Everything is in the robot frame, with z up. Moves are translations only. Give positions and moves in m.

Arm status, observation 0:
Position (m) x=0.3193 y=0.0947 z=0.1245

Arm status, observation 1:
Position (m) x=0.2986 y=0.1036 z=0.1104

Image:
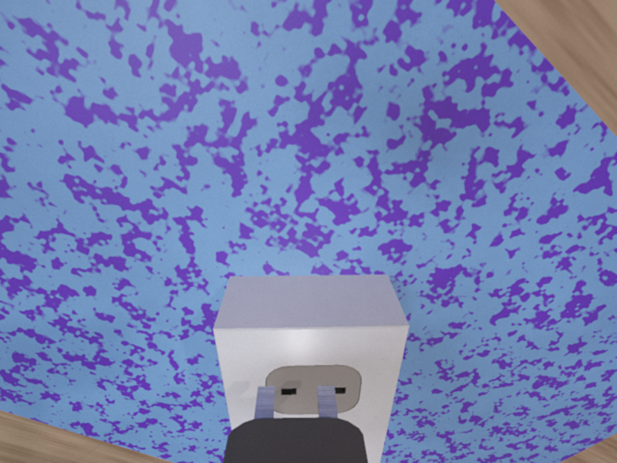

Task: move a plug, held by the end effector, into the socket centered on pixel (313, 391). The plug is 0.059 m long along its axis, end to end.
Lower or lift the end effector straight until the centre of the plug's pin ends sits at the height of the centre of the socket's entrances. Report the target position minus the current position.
x=0.0000 y=0.0000 z=-0.0136
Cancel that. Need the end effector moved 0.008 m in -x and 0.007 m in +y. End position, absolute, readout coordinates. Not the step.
x=0.2906 y=0.1106 z=0.1104
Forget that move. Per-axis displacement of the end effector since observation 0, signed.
x=-0.0207 y=0.0089 z=-0.0141
